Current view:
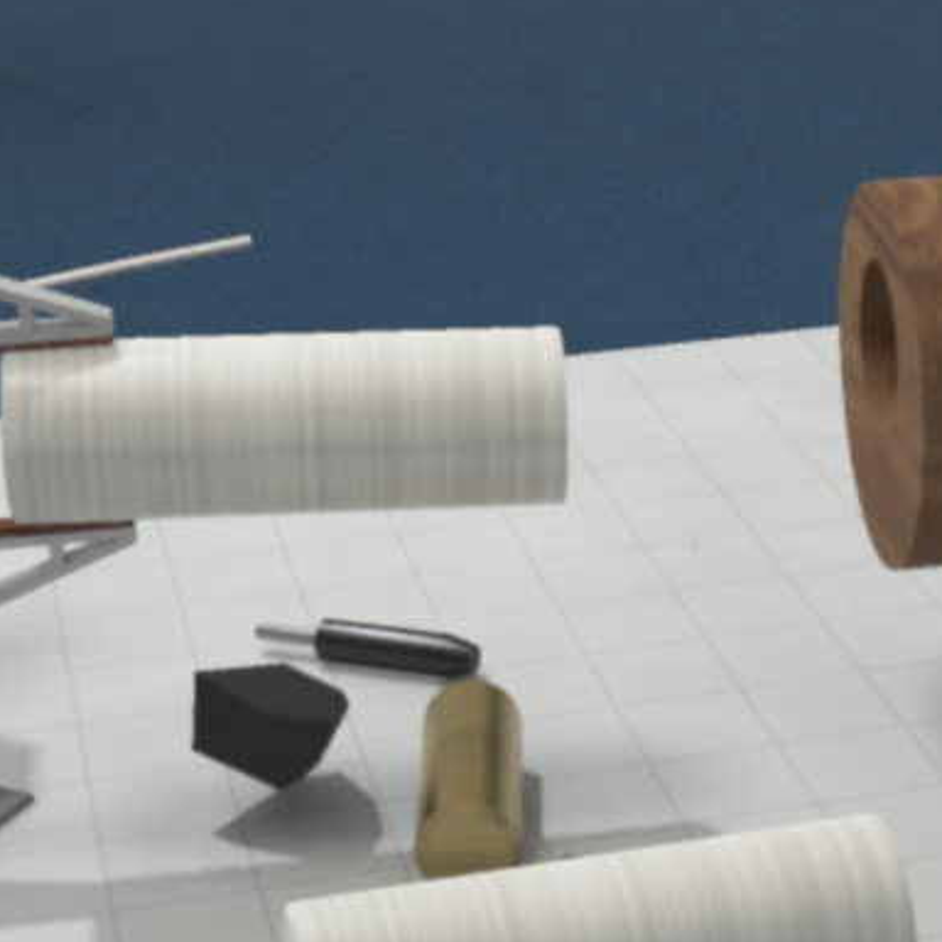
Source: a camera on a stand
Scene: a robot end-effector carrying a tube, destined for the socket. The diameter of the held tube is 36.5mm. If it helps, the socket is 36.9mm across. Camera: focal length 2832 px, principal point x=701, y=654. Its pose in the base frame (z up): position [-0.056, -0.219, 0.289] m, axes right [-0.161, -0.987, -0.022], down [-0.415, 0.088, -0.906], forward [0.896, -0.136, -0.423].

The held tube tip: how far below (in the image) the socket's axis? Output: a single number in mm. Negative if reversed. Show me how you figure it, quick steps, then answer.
Tip at x=559, y=416, socket at x=878, y=345
Gap along the axis ≈ 68.4 mm
Pushed straight in, it lands at x=883, y=391
Its miss has a component of 46.3 px down in the image
Scale that way ≈ 4.78 px/mm
Offset = 46.3 / 4.78 = 9.7 mm
Answer: 9.7
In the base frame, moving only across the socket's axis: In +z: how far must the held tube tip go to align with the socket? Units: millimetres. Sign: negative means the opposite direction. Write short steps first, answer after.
Move down in the image ≈ -9.7 mm, along [-0.34, 0.00, -0.94]
Move away from the camera ≈ 1.8 mm, along [0.94, 0.00, -0.34]
z: -9.7 × -0.94 + 1.8 × -0.34 = 8.5 mm
Answer: 8.5
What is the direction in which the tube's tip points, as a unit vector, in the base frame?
[-0.02, -1.00, -0.04]
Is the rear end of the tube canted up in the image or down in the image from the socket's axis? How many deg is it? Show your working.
Tip at x=559, y=416
50 mm back along its center line: x=315, y=424
If it were straight, that would be at x=316, y=435
The difference has a component of 10.9 px up in the image
At about 4.91 px/mm, that's 10.9 / 4.91 = 2.2 mm
Its rear end leans asin(2.2 / 50) = 3° that way, so its tip points down in the image
Answer: up, 3°
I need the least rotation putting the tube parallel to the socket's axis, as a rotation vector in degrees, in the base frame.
[-2, 0, 1]
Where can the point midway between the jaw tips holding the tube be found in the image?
x=124, y=427
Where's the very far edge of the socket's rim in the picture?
x=860, y=347
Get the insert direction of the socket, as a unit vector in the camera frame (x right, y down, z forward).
[0.99, -0.09, 0.14]
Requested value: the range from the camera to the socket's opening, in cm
60.0 cm
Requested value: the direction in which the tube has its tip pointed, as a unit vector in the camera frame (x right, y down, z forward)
[0.99, -0.04, 0.14]
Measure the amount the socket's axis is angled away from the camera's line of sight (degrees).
78°
